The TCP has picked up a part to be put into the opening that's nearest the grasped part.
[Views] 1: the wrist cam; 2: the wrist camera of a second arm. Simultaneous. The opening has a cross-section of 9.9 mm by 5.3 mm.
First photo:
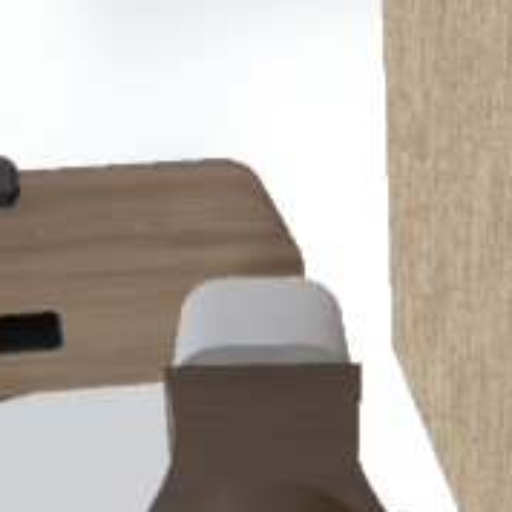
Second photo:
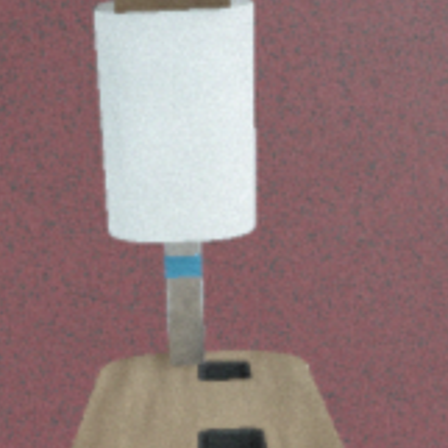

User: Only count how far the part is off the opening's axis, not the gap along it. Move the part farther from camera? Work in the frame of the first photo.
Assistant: Yes
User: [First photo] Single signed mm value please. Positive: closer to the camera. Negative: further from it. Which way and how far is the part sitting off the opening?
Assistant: 2.8
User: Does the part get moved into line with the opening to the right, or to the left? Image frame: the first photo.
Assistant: left
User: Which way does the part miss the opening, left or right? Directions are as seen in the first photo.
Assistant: right
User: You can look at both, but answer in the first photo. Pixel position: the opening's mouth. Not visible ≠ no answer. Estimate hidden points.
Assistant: (233, 316)
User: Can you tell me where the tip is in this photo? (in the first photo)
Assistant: (260, 290)
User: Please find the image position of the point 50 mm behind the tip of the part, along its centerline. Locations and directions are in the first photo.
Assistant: (264, 457)
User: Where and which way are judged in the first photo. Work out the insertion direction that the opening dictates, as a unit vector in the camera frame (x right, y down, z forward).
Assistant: [-0.15, -0.48, 0.87]
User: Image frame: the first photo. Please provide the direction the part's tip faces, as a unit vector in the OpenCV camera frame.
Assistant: [0.00, -0.48, 0.88]
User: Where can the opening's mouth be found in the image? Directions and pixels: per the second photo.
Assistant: (224, 370)
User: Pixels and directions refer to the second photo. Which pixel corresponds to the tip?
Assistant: (187, 353)
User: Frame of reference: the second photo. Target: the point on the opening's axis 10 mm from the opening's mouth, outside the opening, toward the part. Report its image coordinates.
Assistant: (221, 283)
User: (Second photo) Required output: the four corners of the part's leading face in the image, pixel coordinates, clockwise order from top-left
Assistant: (171, 342), (203, 341), (204, 364), (170, 365)
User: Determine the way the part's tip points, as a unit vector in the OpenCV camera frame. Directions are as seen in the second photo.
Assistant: [0.04, 0.88, 0.47]
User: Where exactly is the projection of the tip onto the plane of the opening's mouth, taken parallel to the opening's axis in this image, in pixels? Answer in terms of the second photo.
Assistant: (187, 364)
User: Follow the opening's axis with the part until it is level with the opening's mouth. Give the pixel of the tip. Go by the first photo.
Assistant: (259, 287)
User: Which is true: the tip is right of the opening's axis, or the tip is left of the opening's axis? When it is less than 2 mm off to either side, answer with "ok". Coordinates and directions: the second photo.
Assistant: left
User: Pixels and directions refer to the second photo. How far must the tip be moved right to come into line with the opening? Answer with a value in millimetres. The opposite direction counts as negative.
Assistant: 4.2
